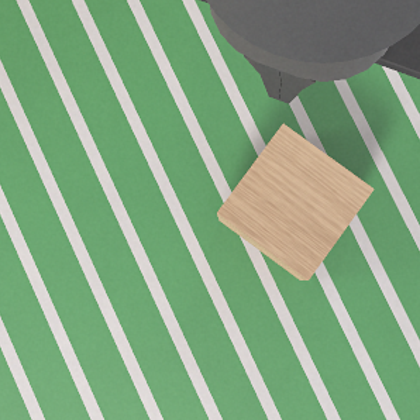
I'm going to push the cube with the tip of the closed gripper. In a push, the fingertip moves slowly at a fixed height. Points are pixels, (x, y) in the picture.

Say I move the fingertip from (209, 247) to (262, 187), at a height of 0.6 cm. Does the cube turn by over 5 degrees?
Yes
